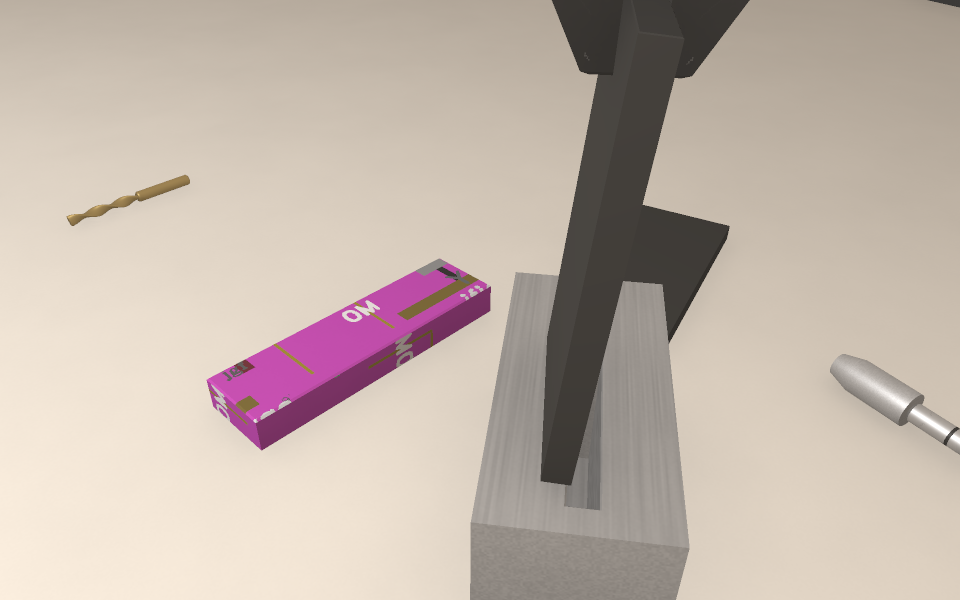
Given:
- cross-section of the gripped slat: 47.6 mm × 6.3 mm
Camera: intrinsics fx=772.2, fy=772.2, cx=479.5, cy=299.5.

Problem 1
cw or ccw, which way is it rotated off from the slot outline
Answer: ccw
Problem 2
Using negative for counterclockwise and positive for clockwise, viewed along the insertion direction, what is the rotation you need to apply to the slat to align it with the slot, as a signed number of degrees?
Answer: +2°
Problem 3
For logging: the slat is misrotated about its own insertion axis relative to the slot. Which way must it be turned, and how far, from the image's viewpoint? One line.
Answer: clockwise 2 degrees
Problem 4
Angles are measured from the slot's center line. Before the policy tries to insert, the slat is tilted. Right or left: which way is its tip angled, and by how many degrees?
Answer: Left, 5 degrees
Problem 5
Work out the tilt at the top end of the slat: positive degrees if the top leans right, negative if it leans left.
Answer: +5°
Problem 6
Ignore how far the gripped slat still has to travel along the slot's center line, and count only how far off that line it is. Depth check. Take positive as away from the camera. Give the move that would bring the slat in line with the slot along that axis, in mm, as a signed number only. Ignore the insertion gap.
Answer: -2.8
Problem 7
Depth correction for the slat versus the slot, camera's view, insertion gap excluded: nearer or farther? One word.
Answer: nearer
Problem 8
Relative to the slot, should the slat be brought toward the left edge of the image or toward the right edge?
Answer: It should be brought toward the right edge.
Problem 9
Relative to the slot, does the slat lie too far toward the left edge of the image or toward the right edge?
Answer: It lies too far toward the left edge.
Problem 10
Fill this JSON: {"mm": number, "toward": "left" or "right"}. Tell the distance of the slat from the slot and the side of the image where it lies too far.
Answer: {"mm": 6.8, "toward": "left"}
